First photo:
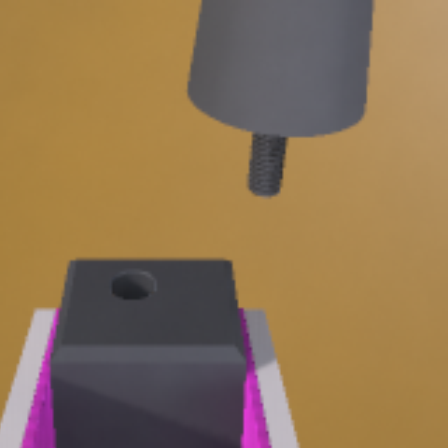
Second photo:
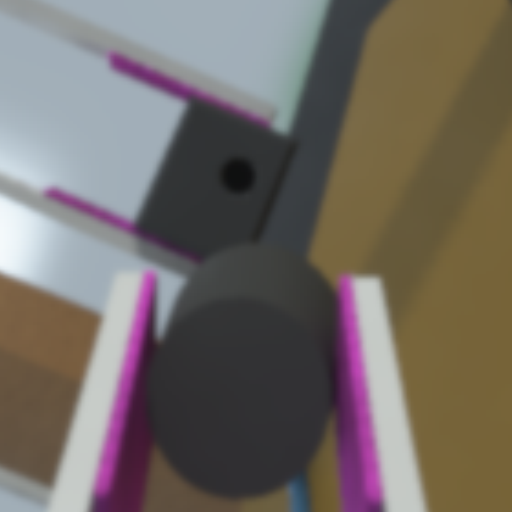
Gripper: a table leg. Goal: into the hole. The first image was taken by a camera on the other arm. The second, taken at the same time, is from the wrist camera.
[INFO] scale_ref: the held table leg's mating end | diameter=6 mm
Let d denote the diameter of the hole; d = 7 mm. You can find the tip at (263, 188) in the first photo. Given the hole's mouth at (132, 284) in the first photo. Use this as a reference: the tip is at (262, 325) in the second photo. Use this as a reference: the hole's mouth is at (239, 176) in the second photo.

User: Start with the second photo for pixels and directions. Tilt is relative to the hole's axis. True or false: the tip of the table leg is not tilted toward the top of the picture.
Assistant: False
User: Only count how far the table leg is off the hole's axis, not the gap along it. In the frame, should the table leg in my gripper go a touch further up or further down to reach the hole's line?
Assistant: up
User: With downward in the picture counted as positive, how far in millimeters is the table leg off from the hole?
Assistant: +26.1 mm
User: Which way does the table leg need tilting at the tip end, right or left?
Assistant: Left
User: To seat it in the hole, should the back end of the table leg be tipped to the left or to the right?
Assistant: right
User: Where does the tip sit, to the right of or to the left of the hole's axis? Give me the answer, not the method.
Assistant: Right
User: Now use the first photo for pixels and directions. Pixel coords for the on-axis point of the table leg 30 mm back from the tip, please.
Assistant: (283, 25)
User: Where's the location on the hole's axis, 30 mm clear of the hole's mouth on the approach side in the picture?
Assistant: (129, 113)
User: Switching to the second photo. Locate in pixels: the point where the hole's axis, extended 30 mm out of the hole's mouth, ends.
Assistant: (238, 166)
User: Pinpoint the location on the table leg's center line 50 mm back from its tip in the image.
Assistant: (245, 373)
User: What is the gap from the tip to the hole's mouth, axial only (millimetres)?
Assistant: 9.4 mm
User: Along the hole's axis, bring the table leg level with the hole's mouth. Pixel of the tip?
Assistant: (261, 320)
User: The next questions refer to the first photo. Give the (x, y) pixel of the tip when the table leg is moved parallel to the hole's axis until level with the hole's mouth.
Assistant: (261, 234)
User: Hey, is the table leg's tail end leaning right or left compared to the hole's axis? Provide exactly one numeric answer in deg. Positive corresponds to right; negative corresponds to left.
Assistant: 3
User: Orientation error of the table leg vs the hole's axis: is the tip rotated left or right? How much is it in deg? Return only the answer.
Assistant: Left, 3°
